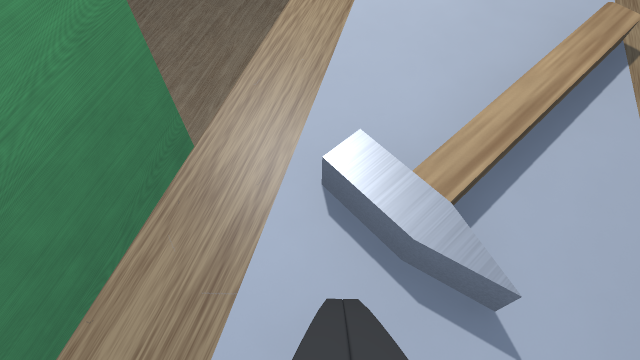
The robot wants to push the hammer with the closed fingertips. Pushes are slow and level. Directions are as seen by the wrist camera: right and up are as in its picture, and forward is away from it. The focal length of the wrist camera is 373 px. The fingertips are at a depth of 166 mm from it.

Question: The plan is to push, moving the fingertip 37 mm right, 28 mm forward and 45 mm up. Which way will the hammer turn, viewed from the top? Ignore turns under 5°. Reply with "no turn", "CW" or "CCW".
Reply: no turn

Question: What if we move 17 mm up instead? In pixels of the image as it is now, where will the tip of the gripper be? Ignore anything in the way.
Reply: (342, 266)
